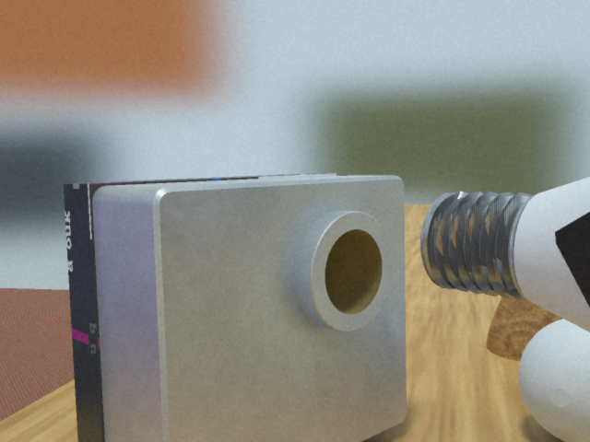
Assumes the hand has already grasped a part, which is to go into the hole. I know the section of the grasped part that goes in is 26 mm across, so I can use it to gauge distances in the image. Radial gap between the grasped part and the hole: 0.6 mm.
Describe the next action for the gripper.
Move the part 12 mm down in the image and 11 mm away from the camera. Then push it straight in.
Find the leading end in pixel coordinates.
(447, 240)
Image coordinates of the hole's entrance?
(354, 271)
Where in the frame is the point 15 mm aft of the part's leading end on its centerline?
(499, 244)
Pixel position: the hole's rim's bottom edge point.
(350, 314)
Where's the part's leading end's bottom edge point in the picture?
(442, 284)
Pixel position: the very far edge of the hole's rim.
(381, 274)
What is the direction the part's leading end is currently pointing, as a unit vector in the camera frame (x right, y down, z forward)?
[-0.68, -0.05, 0.73]
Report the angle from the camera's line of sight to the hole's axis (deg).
49
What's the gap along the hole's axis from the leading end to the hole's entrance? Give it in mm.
40 mm
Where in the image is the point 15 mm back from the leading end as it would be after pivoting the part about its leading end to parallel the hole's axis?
(499, 244)
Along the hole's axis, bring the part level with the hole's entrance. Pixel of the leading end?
(336, 231)
